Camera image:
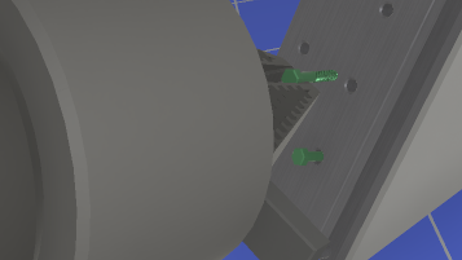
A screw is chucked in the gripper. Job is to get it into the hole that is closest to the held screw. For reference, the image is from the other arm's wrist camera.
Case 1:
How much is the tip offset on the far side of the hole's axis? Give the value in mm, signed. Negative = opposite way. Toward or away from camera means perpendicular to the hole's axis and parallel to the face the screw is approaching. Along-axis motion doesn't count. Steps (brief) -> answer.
Tip at [333, 75], hole at [350, 85]
Gap along the axis ≈ 6.5 mm
Pushed straight in, it lands at [345, 76]
Its miss has a component of 6.2 px further from the camera
Scale that way ≈ 1.99 px/mm
Offset = 6.2 / 1.99 = 3.1 mm
So: 3.1

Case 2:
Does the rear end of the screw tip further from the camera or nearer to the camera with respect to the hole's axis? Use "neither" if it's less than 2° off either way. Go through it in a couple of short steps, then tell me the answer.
Tip at [333, 75]
20 mm back along its center line: [302, 77]
If it were straight, that would be at [292, 70]
The difference has a component of 9.2 px nearer to the camera
At about 2.03 px/mm, that's 9.2 / 2.03 = 4.5 mm
Its rear end leans asin(4.5 / 20) = 13° that way, so its tip points further from the camera
So: Nearer

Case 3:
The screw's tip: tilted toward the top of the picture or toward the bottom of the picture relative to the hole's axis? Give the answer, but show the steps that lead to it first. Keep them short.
Tip at [333, 75]
20 mm back along its center line: [302, 77]
If it were straight, that would be at [292, 70]
The difference has a component of 6.4 px toward the bottom of the picture
At about 2.96 px/mm, that's 6.4 / 2.96 = 2.2 mm
Its rear end leans asin(2.2 / 20) = 6° that way, so its tip points toward the top of the picture
So: Up

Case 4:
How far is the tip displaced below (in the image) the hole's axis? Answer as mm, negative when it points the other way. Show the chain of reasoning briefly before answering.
Tip at [333, 75], hole at [350, 85]
Gap along the axis ≈ 6.5 mm
Pushed straight in, it lands at [345, 76]
Its miss has a component of 8.0 px toward the top of the picture
Scale that way ≈ 2.69 px/mm
Offset = 8.0 / 2.69 = 3.0 mm
So: -3.0
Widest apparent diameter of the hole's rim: 14 px
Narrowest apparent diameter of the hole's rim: 10 px
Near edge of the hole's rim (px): [356, 86]
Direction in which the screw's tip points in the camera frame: [0.45, -0.03, 0.89]
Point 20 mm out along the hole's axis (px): [312, 81]
